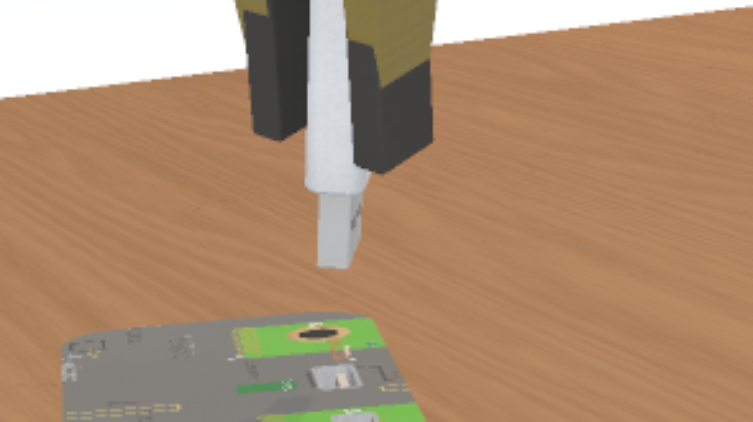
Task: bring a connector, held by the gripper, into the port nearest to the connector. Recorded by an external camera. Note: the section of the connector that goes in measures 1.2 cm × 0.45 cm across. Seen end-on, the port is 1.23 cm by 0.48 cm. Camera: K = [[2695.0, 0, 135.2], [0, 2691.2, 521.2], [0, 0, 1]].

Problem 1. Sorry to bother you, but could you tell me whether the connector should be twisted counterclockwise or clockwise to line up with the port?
Counterclockwise
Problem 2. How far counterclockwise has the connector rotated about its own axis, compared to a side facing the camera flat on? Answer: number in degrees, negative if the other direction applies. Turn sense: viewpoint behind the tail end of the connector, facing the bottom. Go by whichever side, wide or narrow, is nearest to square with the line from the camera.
-8
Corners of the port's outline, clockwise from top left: (316, 368), (348, 365), (358, 385), (324, 388)
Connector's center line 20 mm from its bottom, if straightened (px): (330, 112)
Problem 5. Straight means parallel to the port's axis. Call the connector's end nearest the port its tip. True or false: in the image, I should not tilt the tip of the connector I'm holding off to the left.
True
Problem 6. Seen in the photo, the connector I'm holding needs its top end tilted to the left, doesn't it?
Yes
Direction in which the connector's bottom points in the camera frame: [0.01, 0.87, 0.49]
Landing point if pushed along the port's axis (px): (346, 375)
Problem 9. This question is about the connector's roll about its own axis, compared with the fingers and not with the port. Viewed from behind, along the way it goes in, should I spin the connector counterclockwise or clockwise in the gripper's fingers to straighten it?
clockwise
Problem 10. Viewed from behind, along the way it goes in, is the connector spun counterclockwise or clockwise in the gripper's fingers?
counterclockwise
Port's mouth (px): (336, 377)
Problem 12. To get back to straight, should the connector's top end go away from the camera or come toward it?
Away
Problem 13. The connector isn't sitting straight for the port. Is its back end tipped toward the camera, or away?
Toward
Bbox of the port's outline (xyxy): [316, 365, 358, 388]
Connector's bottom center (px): (338, 252)
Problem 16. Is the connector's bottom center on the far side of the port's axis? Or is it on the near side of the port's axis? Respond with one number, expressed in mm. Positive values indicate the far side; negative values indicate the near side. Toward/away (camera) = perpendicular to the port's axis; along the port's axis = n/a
0.4
